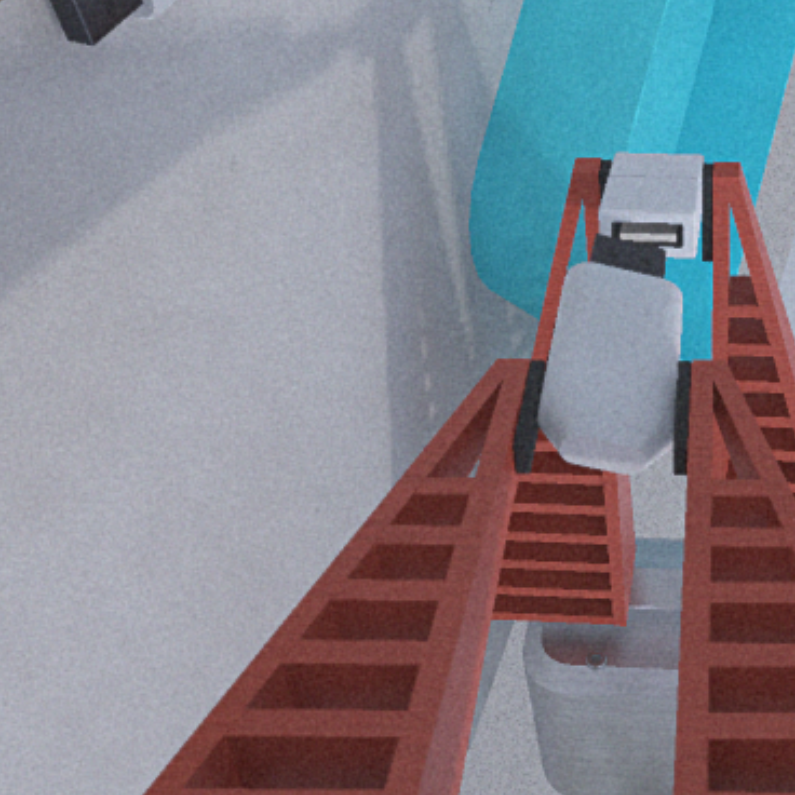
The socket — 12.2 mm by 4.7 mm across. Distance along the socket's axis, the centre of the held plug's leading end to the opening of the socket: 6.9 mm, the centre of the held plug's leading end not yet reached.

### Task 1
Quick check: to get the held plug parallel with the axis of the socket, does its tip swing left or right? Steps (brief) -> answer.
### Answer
Tip at (628, 252)
50 mm back along its center line: (604, 442)
If it were straight, that would be at (586, 434)
The difference has a component of 19.3 px right
At about 7.58 px/mm, that's 19.3 / 7.58 = 2.5 mm
Its back end leans asin(2.5 / 50) = 3° that way, so its tip points left
Answer: Right
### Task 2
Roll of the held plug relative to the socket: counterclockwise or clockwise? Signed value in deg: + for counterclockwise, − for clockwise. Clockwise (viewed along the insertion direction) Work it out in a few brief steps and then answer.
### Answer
Across its tip, its midline runs from (593, 243) to (663, 260)
Matched to the socket, that would run from (592, 251) to (664, 252)
So it's rolled about 15° clockwise
Answer: -15
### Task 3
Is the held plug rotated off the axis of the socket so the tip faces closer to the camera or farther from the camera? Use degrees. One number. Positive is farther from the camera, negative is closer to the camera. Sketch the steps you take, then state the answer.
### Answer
If it were straight, the held plug would be seen about 30° from end-on
It's seen about 31° from end-on
Its back end leans 31 - 30 = 1° farther from the camera, so its tip points closer to the camera
Answer: -1
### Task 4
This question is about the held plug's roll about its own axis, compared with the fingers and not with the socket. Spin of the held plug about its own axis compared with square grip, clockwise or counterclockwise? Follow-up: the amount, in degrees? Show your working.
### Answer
Across its tip, its midline runs from (593, 243) to (663, 260)
Square in the fingers, that would run from (592, 251) to (664, 252)
So it's rolled about 15° clockwise
Answer: 15° clockwise
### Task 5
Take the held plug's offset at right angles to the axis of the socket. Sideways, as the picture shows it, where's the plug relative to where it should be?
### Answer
Too far left
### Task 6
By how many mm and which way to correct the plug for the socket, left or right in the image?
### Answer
2.4 mm right
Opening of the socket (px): (647, 234)
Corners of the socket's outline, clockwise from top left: (611, 221), (683, 223), (683, 248), (612, 246)
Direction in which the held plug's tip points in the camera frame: [0.00, -0.57, 0.82]
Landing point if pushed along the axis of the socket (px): (633, 232)
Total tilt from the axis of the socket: 3°
